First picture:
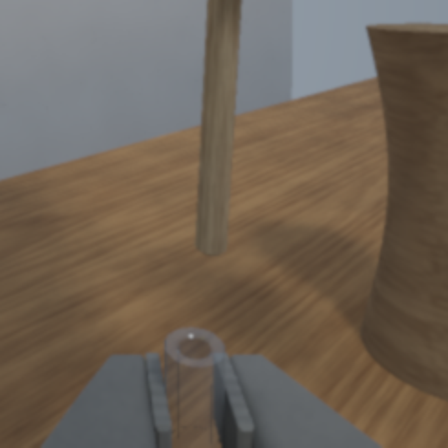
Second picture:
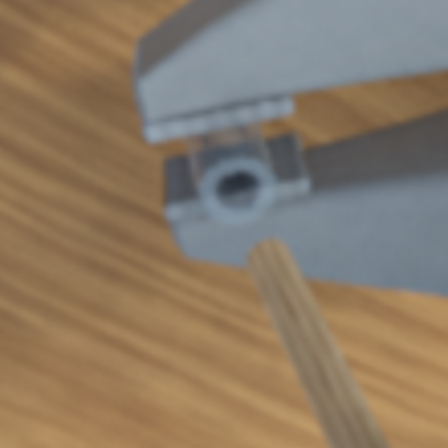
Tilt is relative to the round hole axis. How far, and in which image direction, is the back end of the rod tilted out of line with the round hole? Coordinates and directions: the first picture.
3° to the right

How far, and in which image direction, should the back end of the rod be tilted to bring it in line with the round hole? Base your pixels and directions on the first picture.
3° to the left

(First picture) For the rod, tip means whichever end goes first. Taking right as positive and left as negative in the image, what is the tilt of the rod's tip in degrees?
-3°

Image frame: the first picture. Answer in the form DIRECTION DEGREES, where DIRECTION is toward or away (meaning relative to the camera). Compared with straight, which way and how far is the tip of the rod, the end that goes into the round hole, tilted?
away 5

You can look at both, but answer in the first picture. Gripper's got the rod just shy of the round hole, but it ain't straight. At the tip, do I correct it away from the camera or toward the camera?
Toward

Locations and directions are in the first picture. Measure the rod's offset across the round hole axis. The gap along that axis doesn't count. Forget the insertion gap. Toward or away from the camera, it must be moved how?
Away from the camera

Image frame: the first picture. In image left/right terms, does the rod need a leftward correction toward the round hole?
Yes

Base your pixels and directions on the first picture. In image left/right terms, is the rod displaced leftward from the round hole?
No
